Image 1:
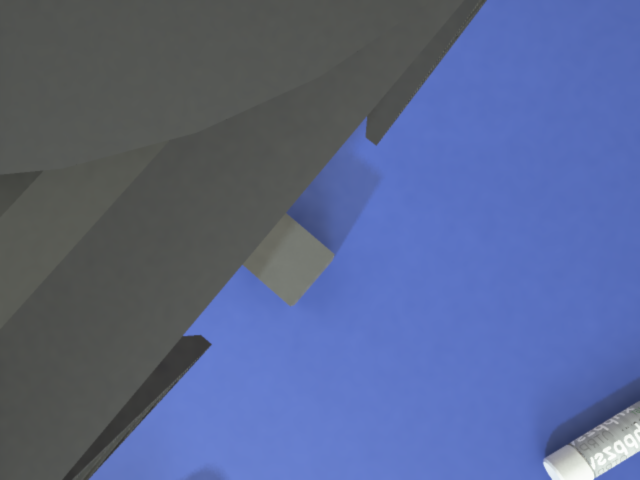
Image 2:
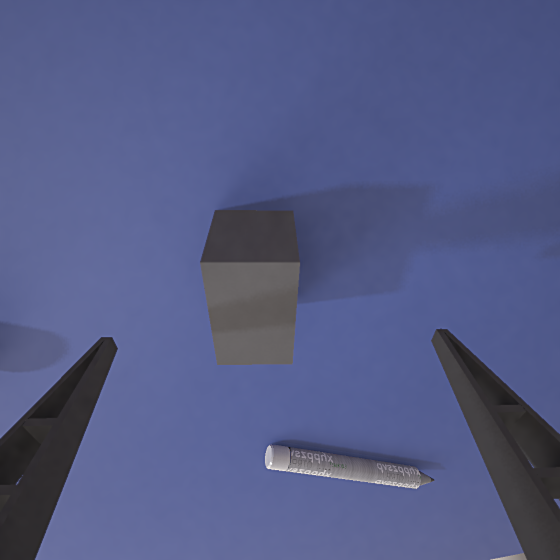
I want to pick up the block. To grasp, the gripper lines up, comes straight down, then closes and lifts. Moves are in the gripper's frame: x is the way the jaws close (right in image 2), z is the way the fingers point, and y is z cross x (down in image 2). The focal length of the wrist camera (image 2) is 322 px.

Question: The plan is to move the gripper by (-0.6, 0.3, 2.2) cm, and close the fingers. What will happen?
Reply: It's held firmly, and lifts cleanly.
